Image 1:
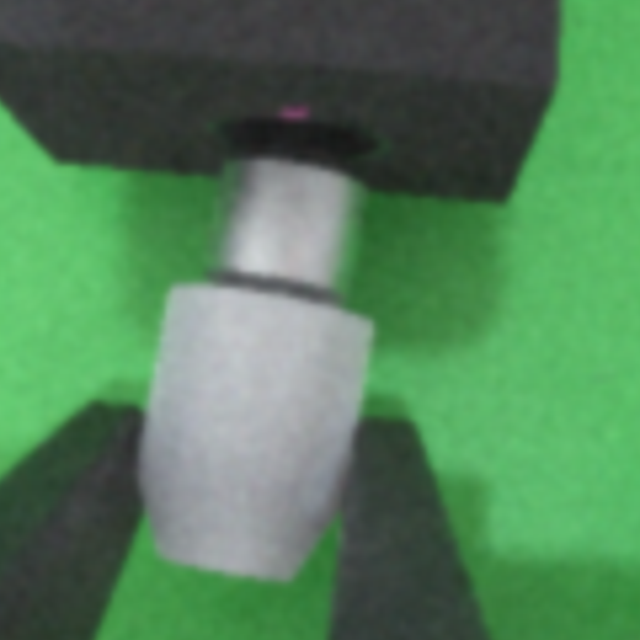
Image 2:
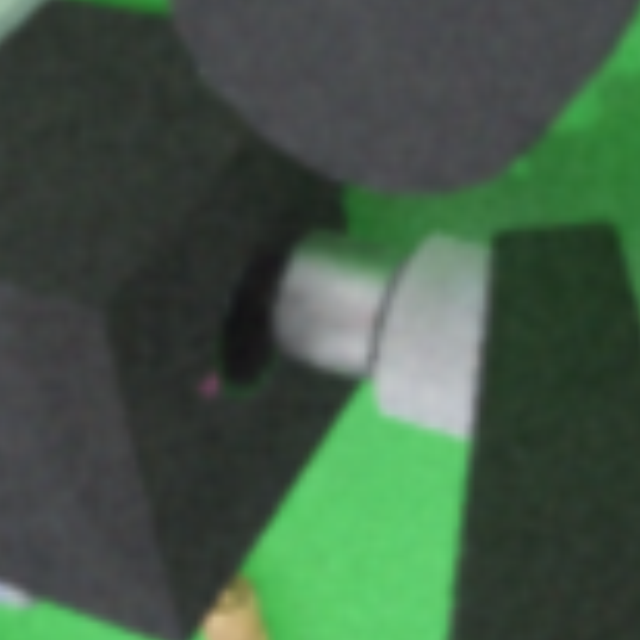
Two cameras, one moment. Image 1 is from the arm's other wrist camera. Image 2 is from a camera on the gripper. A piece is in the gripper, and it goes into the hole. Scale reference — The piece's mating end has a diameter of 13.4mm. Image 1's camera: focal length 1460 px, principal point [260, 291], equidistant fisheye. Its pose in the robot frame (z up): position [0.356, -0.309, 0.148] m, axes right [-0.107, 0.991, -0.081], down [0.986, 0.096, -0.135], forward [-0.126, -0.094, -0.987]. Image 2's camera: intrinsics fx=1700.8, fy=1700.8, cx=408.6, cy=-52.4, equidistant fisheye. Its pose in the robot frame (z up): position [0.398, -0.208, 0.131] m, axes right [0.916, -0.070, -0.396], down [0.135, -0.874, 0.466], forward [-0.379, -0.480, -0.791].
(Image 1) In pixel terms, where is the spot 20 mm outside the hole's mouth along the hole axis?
[276, 364]
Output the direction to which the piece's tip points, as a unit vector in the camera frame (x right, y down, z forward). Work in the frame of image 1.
[0.18, -0.98, 0.12]
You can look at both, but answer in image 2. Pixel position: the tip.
[288, 287]
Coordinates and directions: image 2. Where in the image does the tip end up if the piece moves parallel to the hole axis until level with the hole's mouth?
[284, 286]
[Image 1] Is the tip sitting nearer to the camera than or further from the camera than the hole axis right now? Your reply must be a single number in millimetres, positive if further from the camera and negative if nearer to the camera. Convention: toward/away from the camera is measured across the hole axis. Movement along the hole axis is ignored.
6
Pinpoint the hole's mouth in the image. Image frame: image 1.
[300, 137]
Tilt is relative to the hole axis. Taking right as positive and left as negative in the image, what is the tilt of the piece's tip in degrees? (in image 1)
4°
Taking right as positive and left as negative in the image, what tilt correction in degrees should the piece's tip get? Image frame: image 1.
-4°
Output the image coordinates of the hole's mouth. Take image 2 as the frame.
[255, 321]
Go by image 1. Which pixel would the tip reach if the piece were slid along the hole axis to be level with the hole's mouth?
[299, 153]
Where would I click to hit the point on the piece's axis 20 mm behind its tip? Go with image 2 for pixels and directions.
[471, 341]
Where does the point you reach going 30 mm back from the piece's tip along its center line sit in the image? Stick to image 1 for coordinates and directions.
[240, 482]
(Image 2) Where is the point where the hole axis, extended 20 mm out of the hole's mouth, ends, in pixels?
[442, 366]
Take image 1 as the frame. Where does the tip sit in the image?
[298, 158]
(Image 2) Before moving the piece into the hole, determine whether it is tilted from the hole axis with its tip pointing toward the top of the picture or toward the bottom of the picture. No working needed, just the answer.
Up
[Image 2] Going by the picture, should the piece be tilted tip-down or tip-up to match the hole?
tip-down
